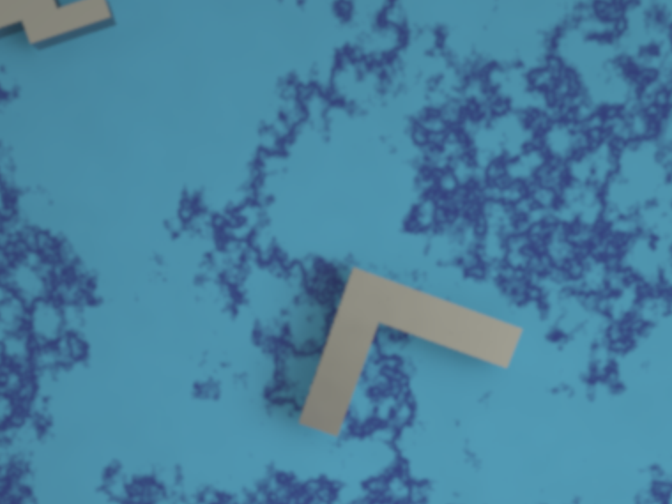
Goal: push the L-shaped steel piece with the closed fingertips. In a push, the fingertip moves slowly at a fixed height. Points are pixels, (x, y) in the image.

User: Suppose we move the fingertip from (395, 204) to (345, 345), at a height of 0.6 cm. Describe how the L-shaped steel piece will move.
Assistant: It slides, and turns counterclockwise by about 35° (seen from above).
